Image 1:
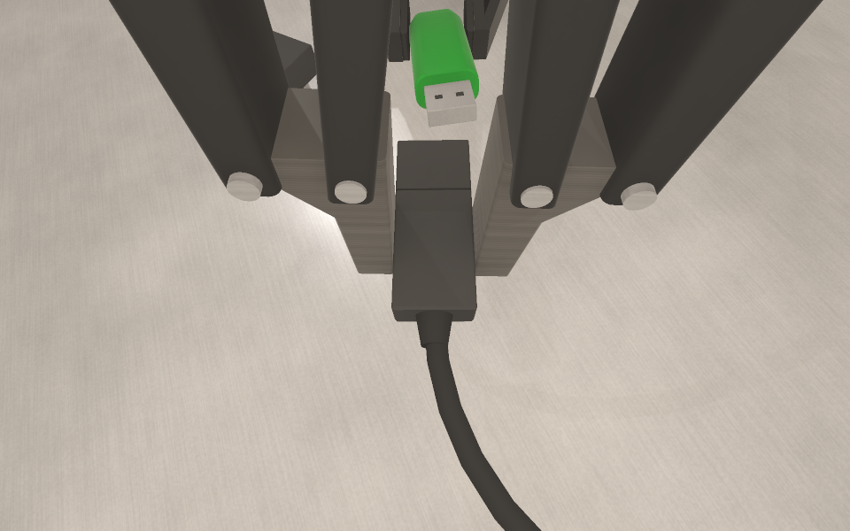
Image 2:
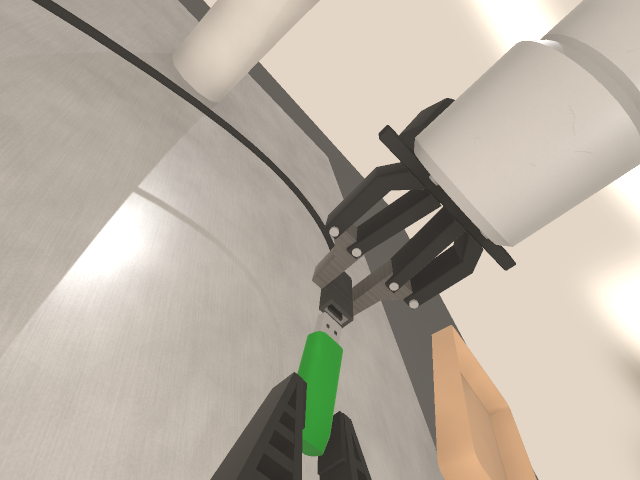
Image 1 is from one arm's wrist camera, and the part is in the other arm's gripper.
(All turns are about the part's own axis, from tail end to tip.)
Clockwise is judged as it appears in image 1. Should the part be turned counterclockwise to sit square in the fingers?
no

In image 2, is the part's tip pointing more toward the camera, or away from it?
away

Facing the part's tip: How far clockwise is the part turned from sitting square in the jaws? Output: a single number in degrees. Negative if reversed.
-4
